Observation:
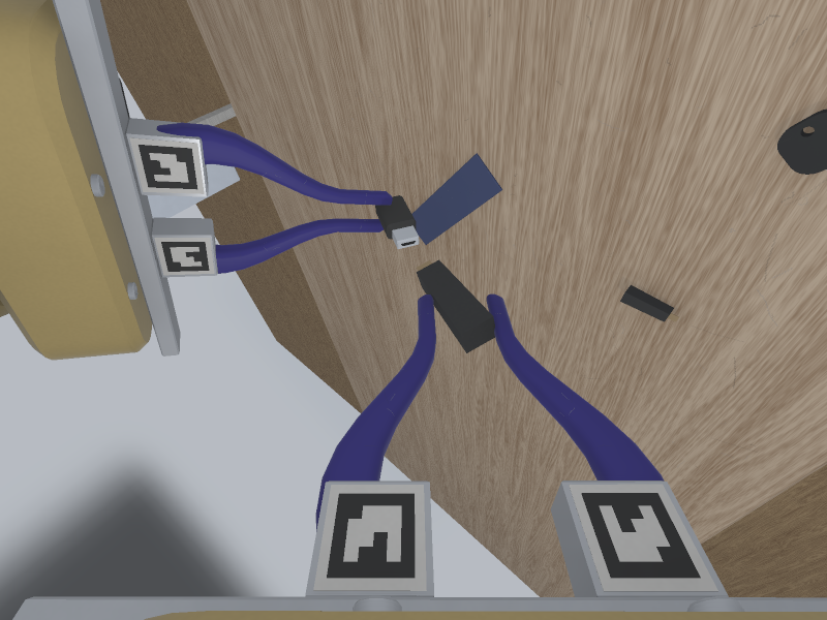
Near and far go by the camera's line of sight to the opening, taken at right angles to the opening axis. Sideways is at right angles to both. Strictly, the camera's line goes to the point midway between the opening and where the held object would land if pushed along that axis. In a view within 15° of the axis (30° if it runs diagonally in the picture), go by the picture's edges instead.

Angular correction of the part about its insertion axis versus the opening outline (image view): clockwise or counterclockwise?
clockwise
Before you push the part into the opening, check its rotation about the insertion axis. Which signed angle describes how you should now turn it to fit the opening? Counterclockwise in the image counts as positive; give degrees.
-13°
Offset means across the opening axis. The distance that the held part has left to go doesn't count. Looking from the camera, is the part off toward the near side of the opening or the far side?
Near side
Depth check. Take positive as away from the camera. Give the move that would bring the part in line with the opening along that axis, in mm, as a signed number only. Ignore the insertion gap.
+2.7
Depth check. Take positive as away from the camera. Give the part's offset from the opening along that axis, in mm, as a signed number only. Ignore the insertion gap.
-2.7
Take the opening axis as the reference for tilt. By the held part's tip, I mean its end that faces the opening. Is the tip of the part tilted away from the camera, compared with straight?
Yes
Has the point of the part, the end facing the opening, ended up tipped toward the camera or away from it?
Away from it
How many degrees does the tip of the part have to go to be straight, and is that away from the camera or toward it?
5°, toward the camera
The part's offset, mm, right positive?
1.1 mm
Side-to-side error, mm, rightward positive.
1.1 mm
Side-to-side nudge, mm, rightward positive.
-1.1 mm
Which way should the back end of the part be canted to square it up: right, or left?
It should be canted left.
